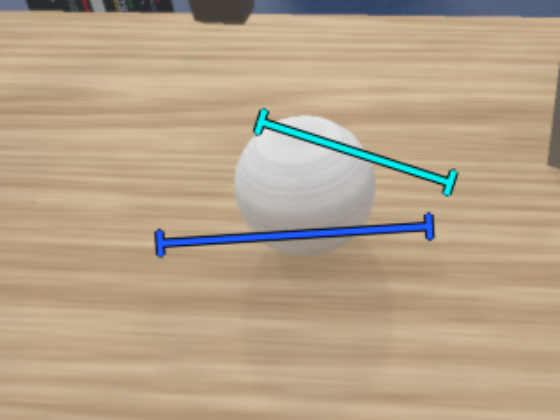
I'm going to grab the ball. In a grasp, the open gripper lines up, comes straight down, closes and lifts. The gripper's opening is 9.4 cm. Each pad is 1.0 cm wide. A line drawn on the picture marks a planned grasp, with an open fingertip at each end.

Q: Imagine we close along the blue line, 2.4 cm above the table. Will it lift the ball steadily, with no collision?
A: No.
